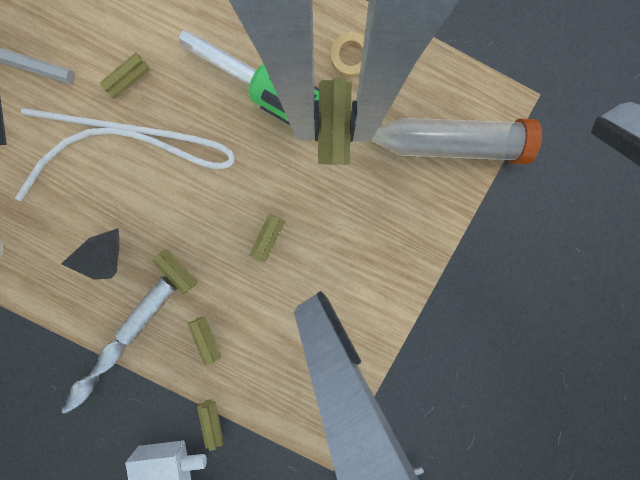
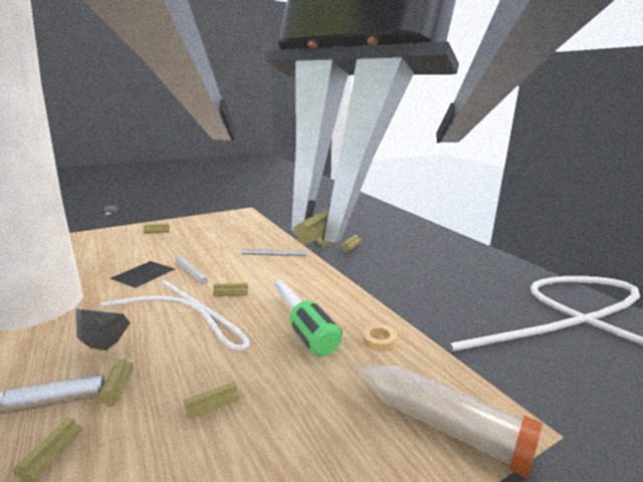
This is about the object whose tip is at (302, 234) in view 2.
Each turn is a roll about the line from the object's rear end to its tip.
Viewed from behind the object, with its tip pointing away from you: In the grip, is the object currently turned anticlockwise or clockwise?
anticlockwise
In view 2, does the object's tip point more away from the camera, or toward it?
toward
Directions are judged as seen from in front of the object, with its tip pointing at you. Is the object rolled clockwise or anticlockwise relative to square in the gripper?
clockwise
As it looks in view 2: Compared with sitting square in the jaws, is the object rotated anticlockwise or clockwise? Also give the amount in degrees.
15° clockwise
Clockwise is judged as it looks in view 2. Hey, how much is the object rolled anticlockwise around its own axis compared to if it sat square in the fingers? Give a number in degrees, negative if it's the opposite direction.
-15
